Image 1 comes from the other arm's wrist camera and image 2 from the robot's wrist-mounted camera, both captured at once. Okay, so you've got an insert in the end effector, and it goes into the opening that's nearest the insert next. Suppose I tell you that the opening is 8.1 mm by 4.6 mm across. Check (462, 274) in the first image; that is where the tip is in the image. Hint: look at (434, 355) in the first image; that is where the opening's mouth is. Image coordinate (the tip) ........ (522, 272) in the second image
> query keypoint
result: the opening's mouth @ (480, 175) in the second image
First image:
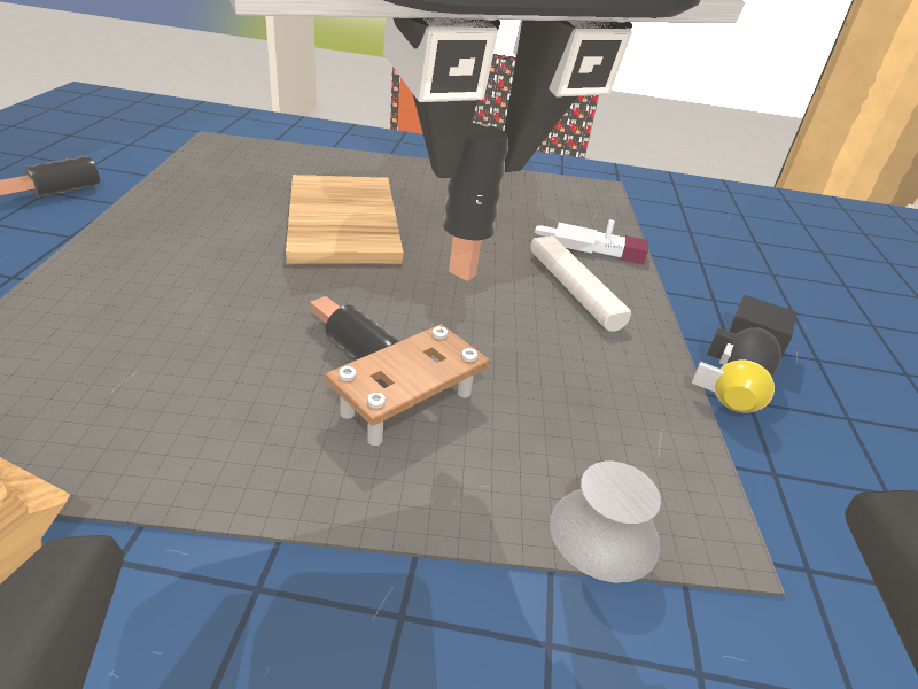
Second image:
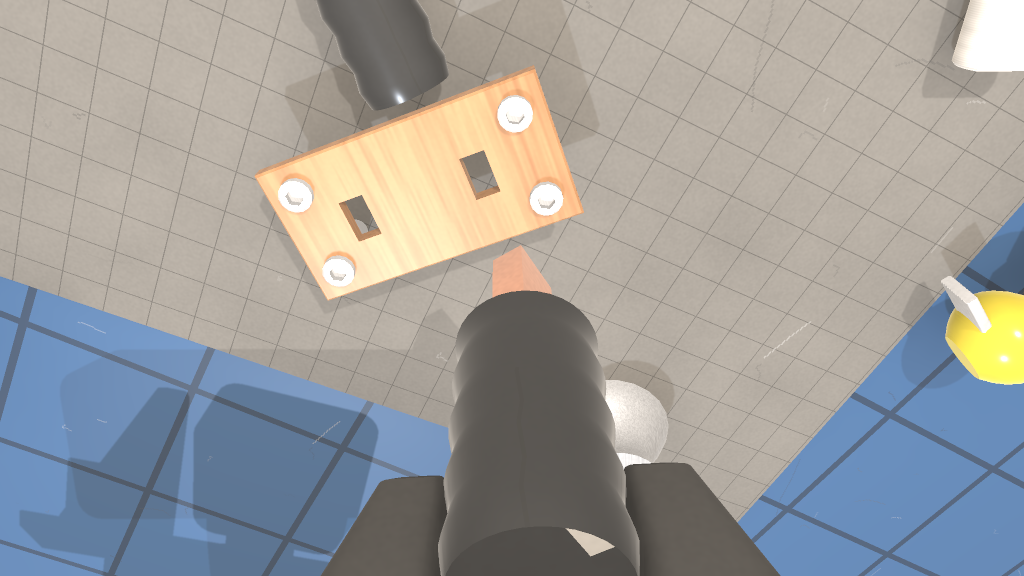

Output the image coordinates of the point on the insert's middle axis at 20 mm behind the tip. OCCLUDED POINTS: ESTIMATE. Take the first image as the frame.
(469, 219)
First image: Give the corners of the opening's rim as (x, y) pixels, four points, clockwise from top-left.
(422, 351), (432, 347), (447, 358), (437, 363)
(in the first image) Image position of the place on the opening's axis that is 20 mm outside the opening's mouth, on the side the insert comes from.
(439, 308)
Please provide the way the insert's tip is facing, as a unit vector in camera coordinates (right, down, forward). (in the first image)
[-0.11, 0.77, 0.62]
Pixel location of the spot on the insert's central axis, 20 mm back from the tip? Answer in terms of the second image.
(527, 366)
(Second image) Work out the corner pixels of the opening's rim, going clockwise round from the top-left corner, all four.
(459, 159), (483, 150), (500, 191), (476, 200)
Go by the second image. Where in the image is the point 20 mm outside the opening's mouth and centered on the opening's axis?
(477, 222)
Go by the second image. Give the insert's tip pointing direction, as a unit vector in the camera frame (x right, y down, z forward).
[-0.02, -0.53, 0.85]
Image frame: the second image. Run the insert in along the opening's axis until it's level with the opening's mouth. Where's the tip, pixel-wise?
(515, 183)
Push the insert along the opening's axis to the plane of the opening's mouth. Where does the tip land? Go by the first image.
(452, 354)
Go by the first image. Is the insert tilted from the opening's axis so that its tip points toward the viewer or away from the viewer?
Away
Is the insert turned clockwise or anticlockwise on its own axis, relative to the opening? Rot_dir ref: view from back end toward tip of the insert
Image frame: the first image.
Anticlockwise
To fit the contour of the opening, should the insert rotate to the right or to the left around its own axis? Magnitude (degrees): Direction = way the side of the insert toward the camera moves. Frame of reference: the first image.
12° left
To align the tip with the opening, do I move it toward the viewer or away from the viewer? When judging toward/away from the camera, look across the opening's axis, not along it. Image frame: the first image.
Toward
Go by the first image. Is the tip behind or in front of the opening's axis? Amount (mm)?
1.3 mm behind
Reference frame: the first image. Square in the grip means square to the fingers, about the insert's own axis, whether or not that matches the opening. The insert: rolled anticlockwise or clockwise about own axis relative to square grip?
Anticlockwise
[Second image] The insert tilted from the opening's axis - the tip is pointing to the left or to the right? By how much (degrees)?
0°
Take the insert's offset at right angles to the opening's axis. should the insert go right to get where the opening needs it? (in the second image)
no
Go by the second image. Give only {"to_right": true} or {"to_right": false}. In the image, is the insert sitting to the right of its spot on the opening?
{"to_right": true}
